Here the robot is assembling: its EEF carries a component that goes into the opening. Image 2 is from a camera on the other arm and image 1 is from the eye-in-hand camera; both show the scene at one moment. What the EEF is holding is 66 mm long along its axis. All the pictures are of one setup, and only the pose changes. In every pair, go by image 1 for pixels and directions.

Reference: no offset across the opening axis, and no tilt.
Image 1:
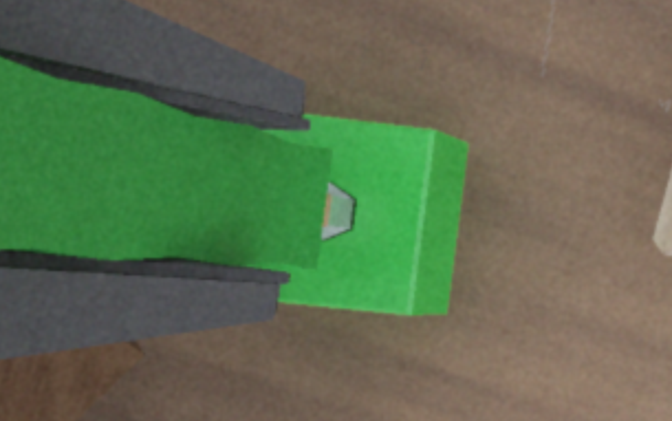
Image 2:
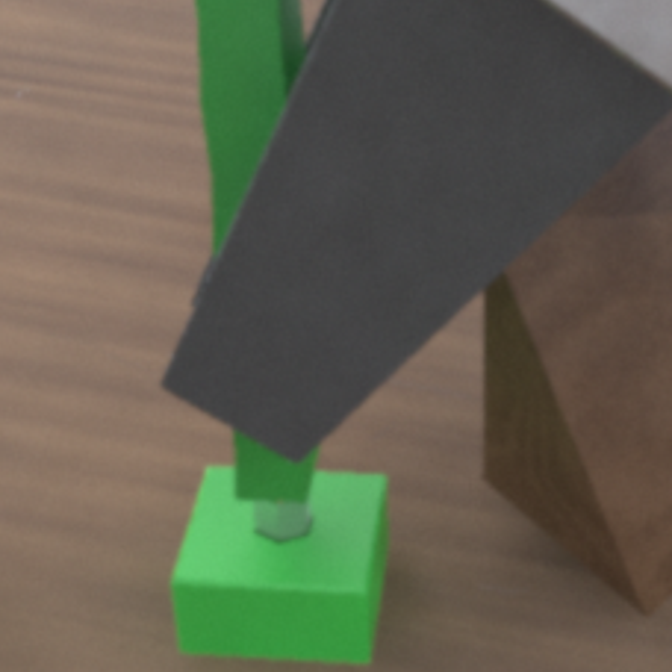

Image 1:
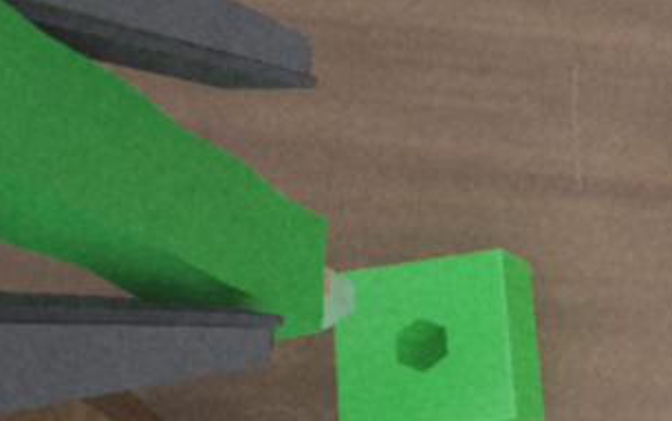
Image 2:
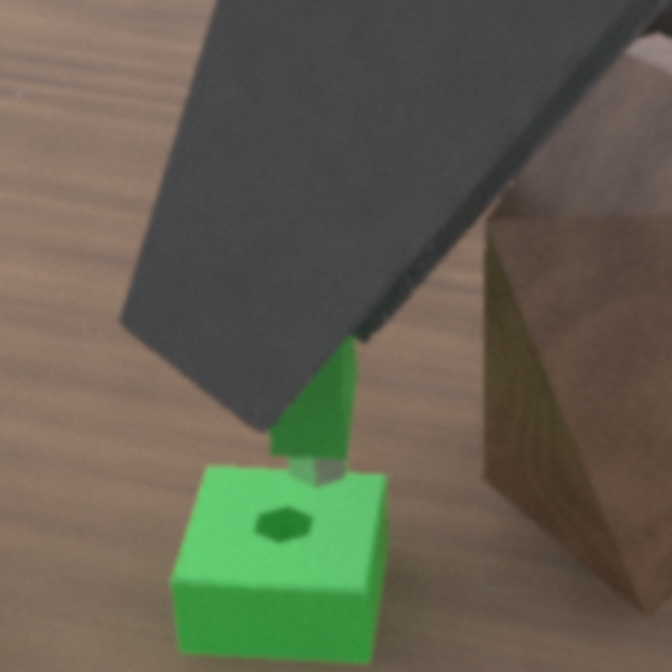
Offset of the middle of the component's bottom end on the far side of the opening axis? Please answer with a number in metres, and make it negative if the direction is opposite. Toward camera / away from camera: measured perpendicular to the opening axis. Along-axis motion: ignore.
0.0060
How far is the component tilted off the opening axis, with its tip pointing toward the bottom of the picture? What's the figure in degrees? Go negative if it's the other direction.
8.8
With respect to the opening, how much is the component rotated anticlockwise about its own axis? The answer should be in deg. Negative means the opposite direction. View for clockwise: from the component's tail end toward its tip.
1.2
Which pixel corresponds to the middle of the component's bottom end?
(328, 302)

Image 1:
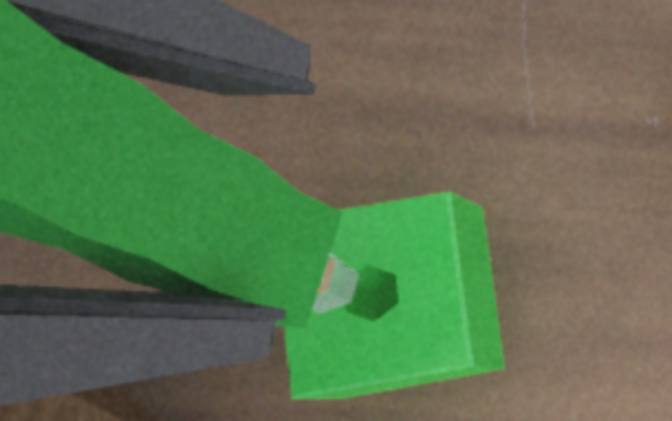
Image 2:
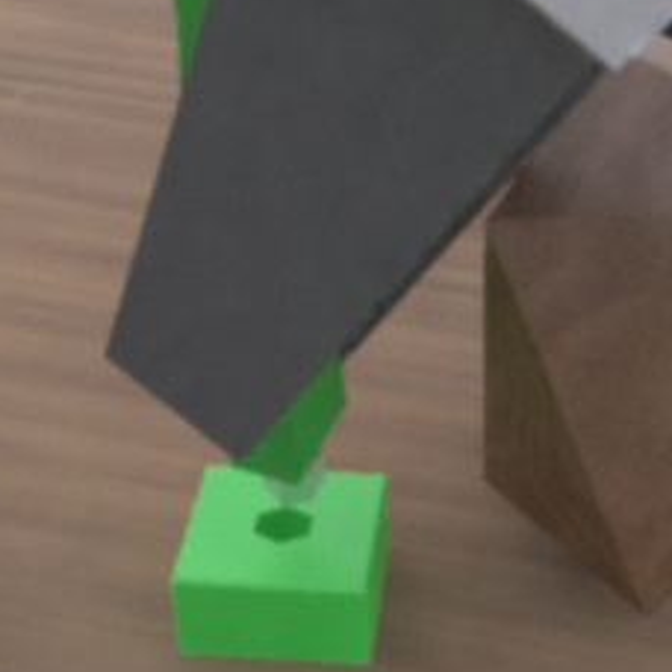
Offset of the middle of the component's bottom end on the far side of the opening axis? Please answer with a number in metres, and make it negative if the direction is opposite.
0.0015
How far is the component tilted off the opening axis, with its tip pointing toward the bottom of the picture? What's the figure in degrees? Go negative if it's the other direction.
9.8
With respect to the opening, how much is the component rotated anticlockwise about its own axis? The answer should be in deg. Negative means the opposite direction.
-16.5
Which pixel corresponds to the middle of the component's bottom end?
(330, 286)

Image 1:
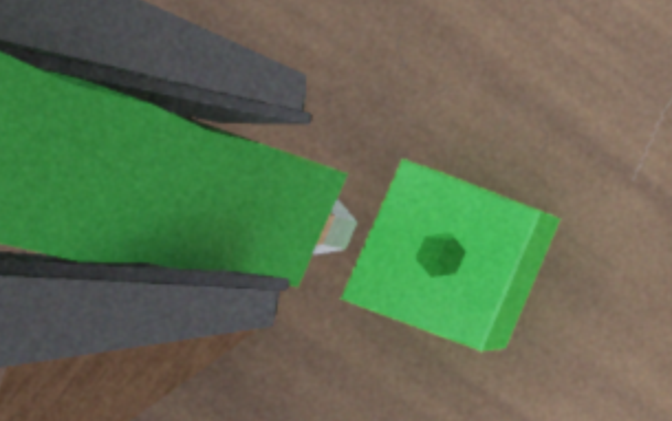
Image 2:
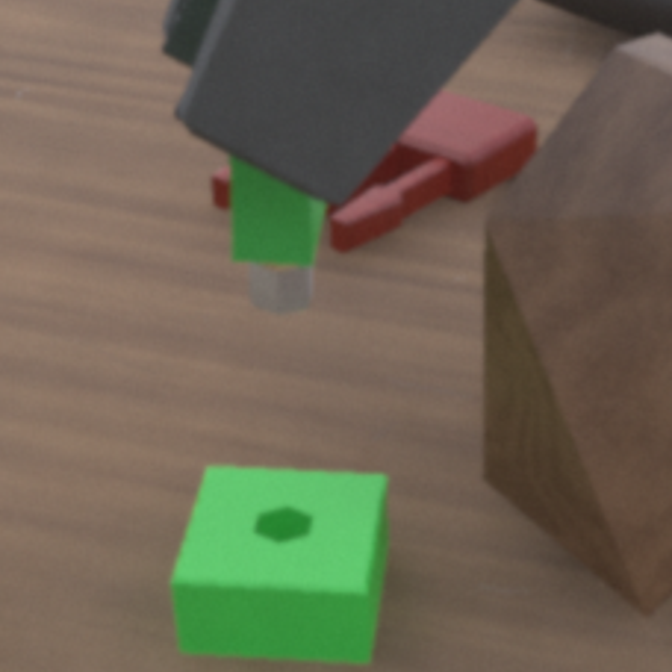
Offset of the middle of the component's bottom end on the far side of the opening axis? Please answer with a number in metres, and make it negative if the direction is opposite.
0.0011
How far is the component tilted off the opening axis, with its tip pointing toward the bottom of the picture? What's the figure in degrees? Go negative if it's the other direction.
2.6
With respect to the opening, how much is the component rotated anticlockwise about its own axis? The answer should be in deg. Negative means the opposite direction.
1.5
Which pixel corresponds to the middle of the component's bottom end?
(328, 227)

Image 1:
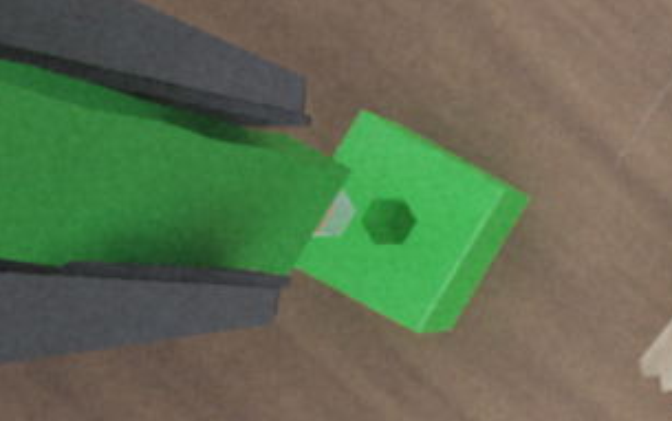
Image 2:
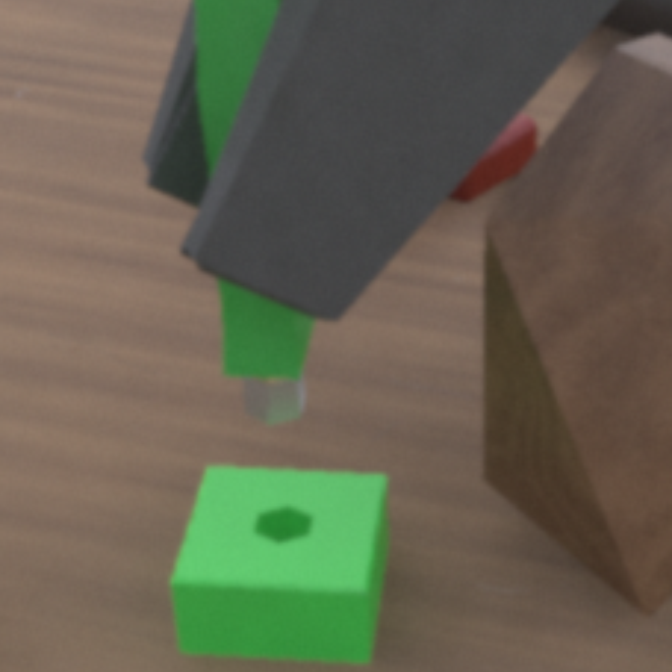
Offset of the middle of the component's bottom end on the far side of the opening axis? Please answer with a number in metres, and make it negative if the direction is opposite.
-0.0001
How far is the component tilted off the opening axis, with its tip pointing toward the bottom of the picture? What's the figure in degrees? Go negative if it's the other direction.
-0.1
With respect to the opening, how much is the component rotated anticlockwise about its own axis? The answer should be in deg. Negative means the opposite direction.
0.0
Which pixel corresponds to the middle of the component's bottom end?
(326, 211)
